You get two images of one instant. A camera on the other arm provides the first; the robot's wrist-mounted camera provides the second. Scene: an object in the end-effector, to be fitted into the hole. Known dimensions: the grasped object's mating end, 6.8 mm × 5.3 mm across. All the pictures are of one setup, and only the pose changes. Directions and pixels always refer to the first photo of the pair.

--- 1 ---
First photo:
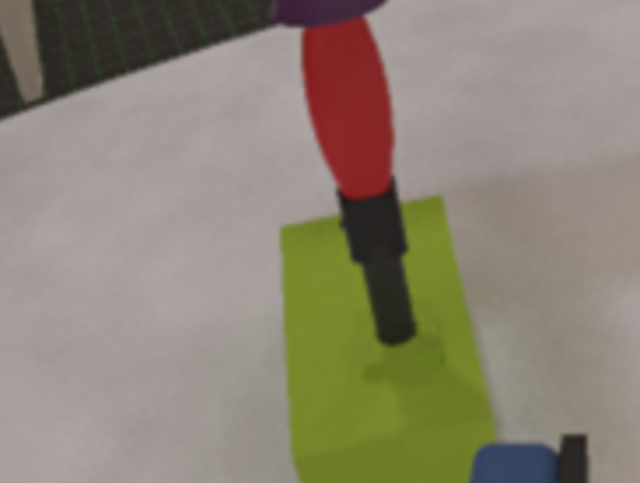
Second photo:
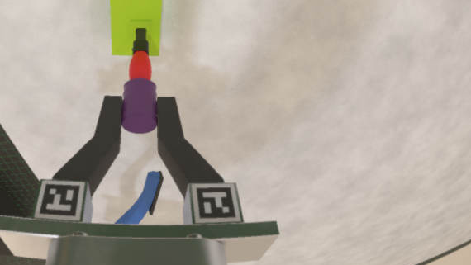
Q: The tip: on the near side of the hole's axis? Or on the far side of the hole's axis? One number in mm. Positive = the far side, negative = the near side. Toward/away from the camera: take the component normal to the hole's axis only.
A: 0.0
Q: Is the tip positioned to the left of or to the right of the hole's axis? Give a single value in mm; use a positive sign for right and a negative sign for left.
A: 0.0
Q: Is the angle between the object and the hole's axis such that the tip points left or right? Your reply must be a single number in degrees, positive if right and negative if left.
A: 0
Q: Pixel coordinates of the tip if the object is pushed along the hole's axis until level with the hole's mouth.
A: (396,330)

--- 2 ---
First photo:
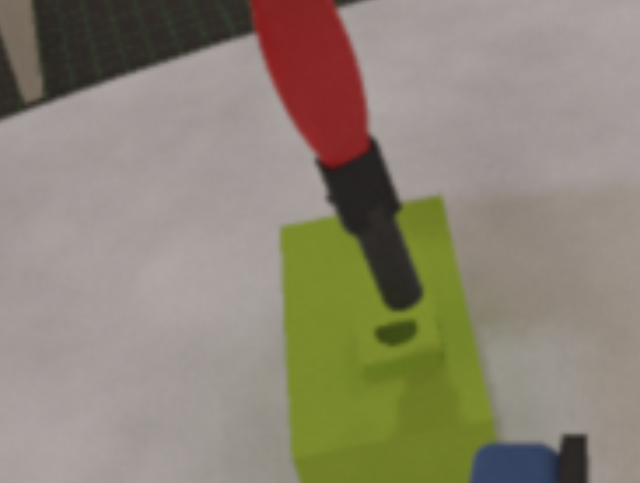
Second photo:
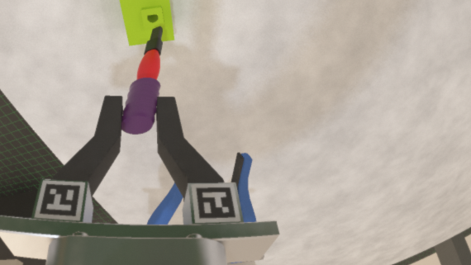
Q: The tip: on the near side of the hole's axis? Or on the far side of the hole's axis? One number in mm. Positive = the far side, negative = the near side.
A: -4.2
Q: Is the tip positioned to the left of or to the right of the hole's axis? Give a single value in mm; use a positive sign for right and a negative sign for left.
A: 2.3
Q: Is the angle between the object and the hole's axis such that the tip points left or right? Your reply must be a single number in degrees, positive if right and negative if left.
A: 8
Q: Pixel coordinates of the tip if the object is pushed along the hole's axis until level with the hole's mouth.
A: (413,343)
